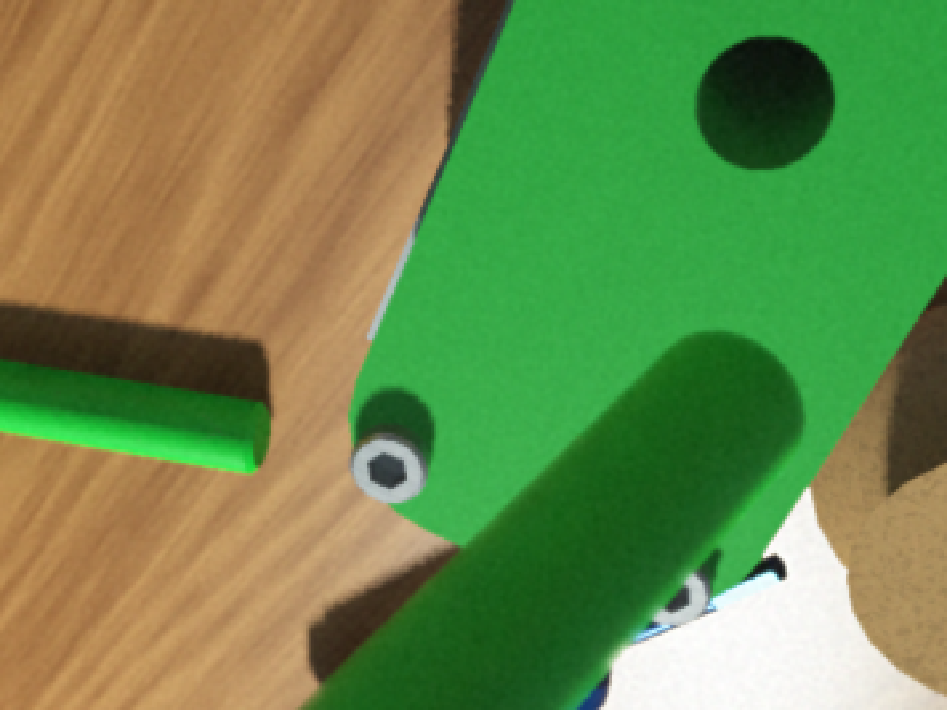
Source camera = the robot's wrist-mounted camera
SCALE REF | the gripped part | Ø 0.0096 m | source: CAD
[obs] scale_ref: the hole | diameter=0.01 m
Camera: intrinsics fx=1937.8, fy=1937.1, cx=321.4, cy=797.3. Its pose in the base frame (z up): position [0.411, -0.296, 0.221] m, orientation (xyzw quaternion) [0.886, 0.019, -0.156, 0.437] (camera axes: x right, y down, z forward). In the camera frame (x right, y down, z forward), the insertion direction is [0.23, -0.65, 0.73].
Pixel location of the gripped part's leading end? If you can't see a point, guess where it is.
(732, 400)
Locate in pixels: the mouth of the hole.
(764, 104)
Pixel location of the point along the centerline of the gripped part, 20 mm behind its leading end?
(570, 572)
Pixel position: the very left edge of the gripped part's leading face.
(673, 382)
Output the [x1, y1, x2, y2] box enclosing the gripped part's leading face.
[672, 339, 794, 460]
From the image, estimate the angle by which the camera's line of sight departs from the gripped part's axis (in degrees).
36
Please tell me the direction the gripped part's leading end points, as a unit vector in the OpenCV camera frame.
[0.55, -0.57, 0.61]
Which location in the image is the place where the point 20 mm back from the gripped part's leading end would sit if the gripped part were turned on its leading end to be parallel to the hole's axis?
(703, 597)
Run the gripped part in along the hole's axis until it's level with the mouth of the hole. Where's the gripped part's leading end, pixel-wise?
(773, 129)
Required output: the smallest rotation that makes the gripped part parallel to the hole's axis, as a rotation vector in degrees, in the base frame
[0, 20, -4]
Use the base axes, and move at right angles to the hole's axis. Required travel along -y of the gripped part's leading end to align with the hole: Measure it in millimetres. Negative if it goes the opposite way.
-1.8
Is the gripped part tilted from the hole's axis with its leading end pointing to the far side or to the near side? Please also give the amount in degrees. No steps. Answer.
1° to the near side
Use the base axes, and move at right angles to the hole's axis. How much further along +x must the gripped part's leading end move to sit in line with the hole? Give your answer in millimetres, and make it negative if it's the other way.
-0.9
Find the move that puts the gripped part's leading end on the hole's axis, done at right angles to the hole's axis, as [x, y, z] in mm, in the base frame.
[-0.9, 1.8, -0.3]
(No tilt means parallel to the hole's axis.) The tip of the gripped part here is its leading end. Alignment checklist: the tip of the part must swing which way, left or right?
left
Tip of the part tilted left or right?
Right
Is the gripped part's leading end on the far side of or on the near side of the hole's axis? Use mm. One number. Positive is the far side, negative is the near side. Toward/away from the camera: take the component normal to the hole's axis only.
1.7
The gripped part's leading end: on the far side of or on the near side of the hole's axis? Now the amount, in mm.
1.7 mm to the far side
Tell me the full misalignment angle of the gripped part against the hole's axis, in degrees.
20
